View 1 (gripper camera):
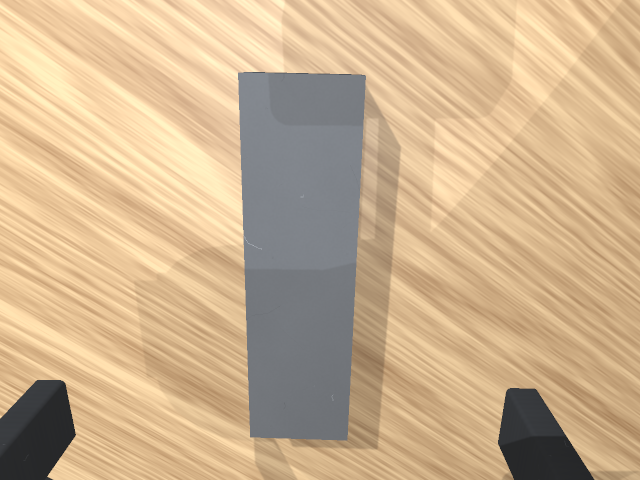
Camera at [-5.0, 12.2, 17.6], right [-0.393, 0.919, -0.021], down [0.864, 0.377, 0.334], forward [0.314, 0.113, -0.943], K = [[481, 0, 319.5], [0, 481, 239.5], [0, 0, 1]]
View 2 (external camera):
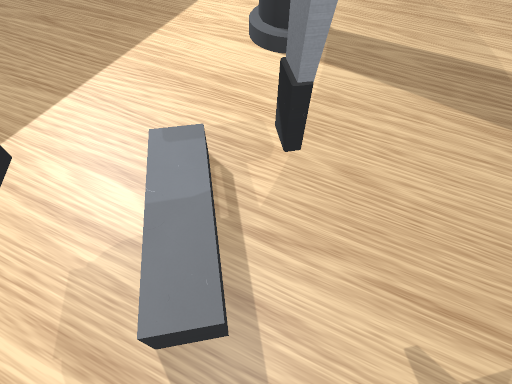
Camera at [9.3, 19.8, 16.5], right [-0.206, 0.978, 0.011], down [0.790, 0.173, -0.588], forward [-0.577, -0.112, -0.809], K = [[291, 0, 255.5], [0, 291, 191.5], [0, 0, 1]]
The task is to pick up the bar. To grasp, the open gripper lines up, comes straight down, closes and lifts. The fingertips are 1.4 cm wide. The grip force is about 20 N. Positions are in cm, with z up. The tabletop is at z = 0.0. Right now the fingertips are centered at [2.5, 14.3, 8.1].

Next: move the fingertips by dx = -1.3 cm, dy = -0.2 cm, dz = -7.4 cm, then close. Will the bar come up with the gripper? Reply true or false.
true

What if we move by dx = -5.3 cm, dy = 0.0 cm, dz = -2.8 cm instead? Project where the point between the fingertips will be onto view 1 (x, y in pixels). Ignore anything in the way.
[370, 185]

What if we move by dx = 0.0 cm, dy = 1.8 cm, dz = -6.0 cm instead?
[345, 317]

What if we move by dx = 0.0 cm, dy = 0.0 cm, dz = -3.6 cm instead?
[295, 334]
